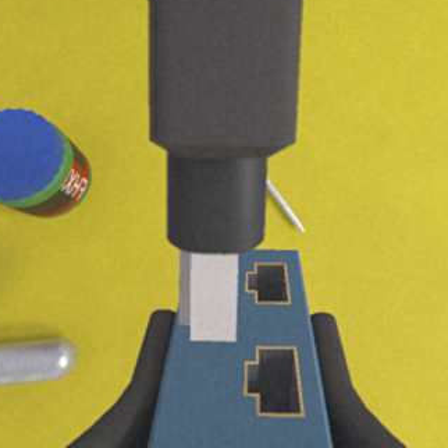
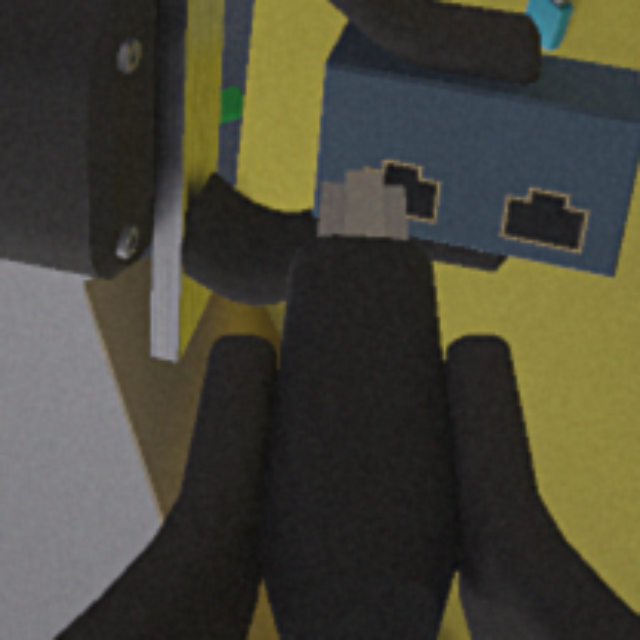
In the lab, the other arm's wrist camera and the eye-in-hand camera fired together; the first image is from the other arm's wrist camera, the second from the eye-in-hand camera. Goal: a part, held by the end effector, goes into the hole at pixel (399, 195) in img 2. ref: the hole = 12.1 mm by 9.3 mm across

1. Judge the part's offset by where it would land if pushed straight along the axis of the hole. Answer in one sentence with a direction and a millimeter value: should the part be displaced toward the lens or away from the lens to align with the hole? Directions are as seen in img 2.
It should be displaced 10.5 mm away from the lens.

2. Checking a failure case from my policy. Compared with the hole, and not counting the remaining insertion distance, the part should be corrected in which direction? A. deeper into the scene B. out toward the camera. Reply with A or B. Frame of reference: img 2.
A

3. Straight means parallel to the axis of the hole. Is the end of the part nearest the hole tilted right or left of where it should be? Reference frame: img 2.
left

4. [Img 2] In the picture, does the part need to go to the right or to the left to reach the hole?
It needs to go to the right.
